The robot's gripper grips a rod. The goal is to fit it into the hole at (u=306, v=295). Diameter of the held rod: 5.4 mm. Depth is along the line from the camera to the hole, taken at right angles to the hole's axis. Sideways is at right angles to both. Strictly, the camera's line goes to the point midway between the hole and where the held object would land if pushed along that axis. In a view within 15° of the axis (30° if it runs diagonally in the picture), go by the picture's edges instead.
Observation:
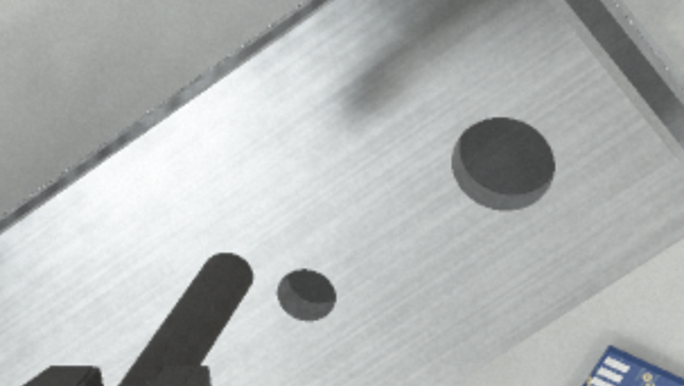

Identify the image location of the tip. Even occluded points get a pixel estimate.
(228, 274)

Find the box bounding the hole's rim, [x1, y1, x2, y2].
[276, 269, 336, 321]

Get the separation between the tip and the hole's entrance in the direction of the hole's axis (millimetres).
20.7 mm

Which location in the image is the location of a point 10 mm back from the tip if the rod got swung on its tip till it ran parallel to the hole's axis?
(189, 327)

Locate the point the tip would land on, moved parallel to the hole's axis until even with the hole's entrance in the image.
(294, 182)

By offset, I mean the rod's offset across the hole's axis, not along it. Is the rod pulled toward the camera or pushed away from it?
pulled

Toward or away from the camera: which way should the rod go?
Away from the camera

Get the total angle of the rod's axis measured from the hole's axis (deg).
2 degrees
